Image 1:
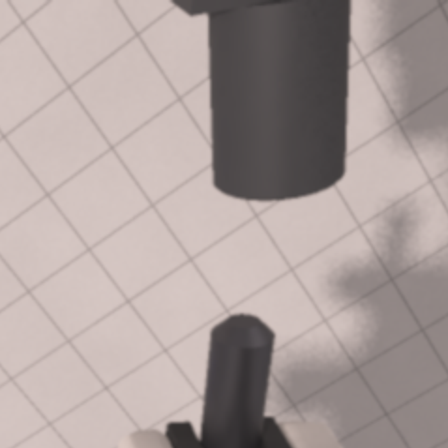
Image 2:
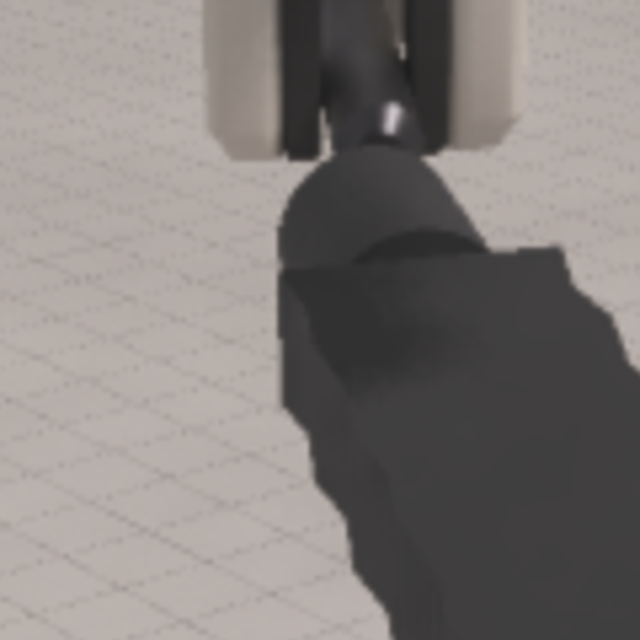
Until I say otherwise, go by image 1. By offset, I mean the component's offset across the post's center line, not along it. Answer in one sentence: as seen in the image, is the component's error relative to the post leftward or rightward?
Its error is rightward.
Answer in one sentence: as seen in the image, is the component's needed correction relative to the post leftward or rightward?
Its needed correction is leftward.
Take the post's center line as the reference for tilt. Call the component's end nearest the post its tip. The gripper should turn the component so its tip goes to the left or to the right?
So the tip goes to the left.
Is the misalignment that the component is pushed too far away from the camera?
Yes
